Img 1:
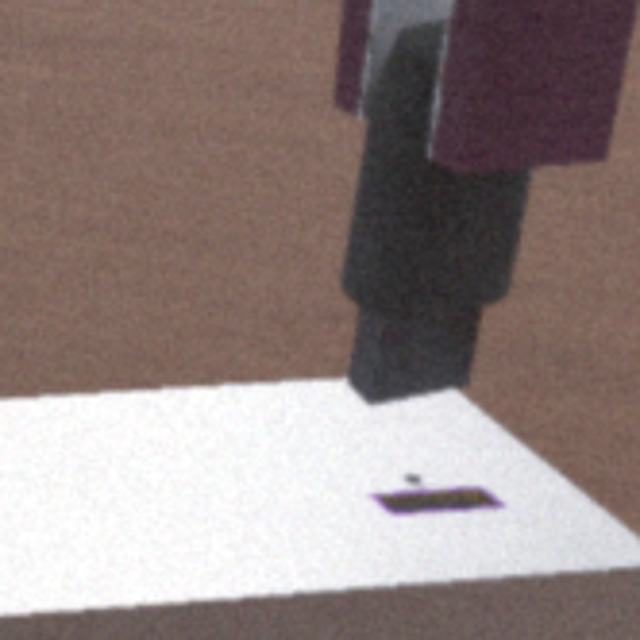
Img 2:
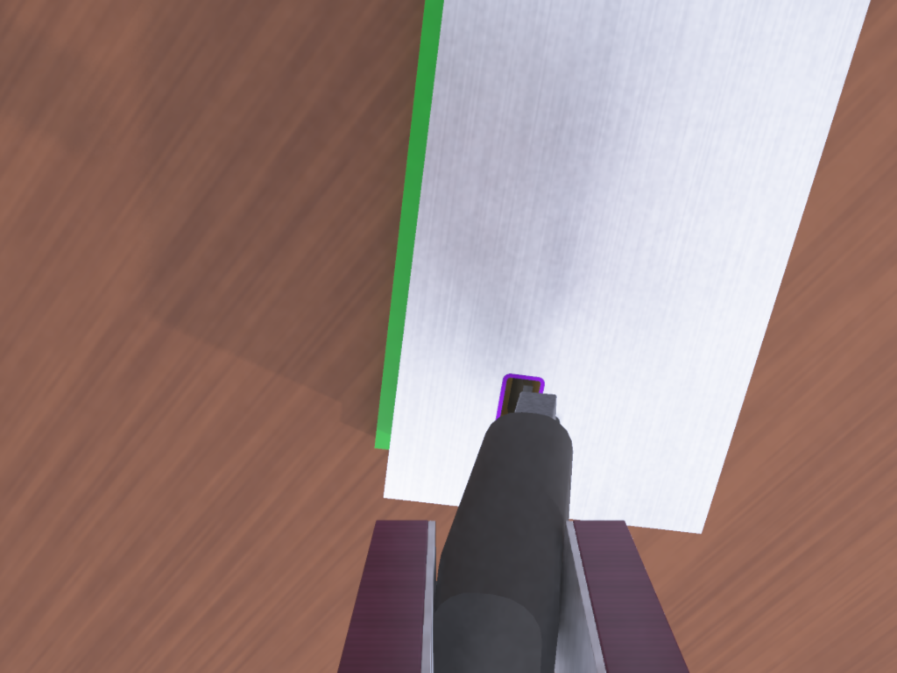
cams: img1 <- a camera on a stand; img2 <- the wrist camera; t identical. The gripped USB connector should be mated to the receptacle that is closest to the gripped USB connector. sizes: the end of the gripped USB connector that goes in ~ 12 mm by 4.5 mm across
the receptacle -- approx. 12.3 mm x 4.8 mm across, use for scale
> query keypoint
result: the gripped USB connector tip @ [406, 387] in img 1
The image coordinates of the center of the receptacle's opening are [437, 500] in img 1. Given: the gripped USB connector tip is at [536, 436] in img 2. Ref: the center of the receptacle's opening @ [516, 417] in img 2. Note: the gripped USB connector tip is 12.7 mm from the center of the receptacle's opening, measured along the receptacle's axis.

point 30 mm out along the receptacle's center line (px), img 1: [467, 230]
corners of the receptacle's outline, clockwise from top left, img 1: [371, 495], [480, 487], [503, 506], [392, 514]
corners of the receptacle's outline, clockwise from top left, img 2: [507, 376], [541, 381], [526, 456], [493, 452]
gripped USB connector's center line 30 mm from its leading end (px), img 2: [505, 581]
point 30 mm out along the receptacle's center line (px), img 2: [539, 553]
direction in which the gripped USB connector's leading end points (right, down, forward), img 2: [0.19, -0.30, 0.93]
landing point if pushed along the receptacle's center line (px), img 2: [527, 391]
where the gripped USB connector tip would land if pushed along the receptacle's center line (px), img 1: [394, 500]
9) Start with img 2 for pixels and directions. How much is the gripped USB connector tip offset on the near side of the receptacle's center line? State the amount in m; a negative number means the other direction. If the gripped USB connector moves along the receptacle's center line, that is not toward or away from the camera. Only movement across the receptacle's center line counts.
0.0039
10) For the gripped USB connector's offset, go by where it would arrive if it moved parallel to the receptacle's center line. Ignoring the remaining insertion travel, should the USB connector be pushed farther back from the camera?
Yes.
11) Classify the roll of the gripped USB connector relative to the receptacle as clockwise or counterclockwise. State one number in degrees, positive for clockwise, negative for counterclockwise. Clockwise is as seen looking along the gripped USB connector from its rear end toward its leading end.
-8
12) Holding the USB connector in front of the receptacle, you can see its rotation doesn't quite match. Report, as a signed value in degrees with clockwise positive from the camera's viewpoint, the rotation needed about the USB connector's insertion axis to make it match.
+8 degrees
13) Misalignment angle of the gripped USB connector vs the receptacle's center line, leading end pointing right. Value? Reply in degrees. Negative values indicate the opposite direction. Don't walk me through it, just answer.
10
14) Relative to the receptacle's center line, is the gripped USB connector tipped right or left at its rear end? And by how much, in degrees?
left, 10°
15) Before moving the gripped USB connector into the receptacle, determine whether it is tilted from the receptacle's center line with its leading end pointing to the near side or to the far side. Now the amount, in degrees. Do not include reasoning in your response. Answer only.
far side, 7°
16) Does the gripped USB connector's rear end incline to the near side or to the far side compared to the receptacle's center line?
near side
